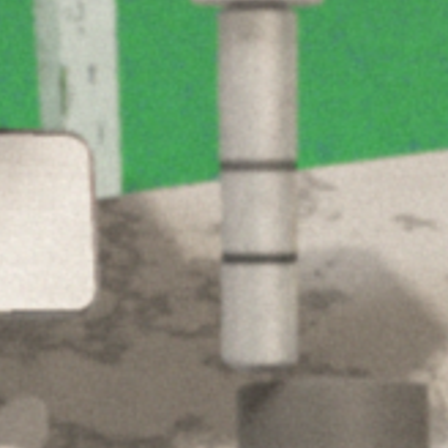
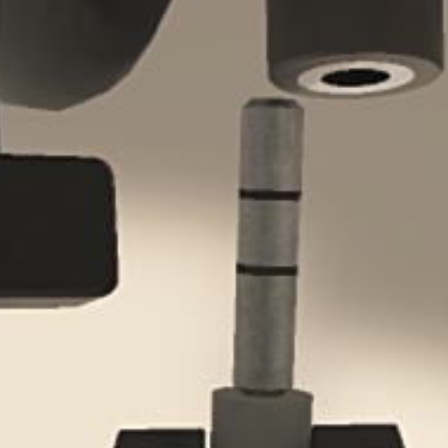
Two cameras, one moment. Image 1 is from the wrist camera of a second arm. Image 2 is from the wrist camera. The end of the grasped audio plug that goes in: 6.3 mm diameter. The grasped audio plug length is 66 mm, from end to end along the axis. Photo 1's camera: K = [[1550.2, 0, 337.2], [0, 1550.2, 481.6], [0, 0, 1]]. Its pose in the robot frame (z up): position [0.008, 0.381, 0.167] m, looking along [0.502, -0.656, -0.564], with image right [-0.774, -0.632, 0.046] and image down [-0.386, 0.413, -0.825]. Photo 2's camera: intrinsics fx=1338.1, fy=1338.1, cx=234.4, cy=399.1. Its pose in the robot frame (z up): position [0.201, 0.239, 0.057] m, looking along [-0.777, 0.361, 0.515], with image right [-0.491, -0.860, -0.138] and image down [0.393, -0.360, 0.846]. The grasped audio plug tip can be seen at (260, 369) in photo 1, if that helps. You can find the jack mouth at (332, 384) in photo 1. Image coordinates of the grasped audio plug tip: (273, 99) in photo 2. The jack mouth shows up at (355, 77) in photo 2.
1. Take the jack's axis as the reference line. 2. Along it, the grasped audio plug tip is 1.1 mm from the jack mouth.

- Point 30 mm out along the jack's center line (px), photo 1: (322, 47)
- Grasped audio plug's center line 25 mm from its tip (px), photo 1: (257, 65)
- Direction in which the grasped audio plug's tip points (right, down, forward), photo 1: [0.00, 0.98, 0.21]
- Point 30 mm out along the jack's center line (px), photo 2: (363, 383)
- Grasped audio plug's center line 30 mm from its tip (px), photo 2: (262, 393)
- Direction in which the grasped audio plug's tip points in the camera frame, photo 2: [0.03, -0.98, -0.17]
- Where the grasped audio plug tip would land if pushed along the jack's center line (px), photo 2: (273, 88)
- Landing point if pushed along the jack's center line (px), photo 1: (261, 382)
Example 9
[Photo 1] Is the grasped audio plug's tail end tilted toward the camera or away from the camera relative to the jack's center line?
Toward
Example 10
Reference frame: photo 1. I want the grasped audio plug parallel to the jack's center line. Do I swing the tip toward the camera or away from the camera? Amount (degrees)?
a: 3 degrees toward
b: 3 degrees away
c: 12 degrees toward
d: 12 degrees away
c
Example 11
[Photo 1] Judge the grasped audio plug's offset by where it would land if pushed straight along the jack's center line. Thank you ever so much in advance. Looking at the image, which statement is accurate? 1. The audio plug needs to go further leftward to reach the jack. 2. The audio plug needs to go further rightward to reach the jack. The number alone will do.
2
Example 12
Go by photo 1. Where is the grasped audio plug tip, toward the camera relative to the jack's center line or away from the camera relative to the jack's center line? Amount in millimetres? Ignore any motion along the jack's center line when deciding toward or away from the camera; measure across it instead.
Toward, 6.0 mm
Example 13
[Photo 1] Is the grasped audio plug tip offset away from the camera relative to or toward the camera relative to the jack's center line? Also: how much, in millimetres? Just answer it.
Toward, 6.0 mm
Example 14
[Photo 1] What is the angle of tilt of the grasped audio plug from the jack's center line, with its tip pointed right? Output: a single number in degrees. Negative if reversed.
-1
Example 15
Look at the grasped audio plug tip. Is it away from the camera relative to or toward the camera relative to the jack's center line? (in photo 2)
Away
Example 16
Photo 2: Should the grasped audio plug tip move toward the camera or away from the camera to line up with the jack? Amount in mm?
Toward, 2.8 mm
